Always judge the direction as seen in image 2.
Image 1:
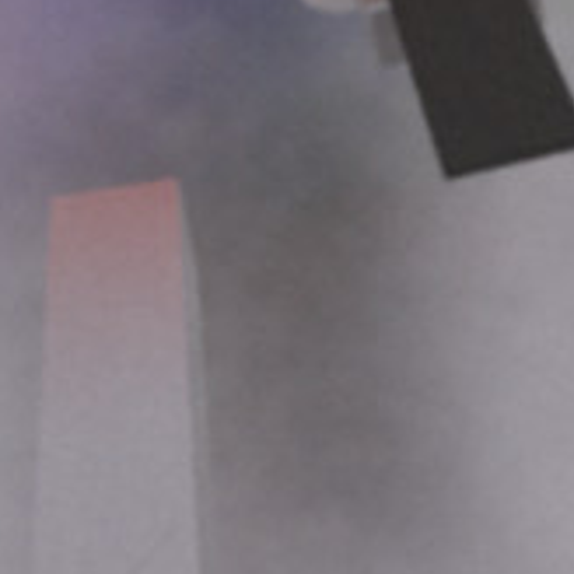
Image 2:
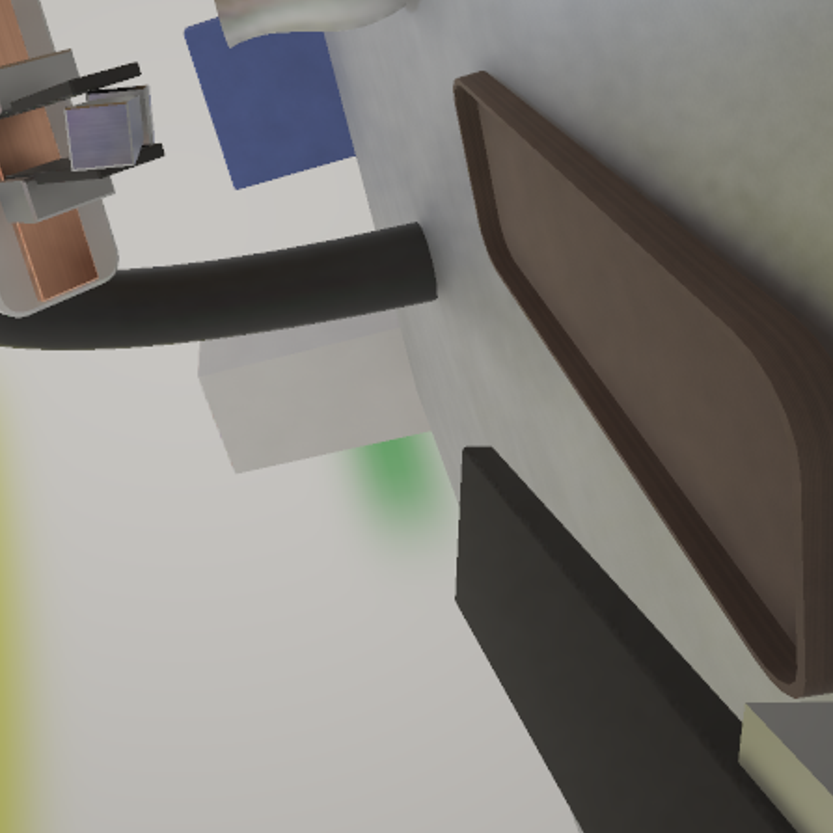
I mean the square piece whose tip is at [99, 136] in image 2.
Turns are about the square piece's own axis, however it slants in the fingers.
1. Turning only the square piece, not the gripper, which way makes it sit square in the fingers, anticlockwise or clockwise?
Anticlockwise
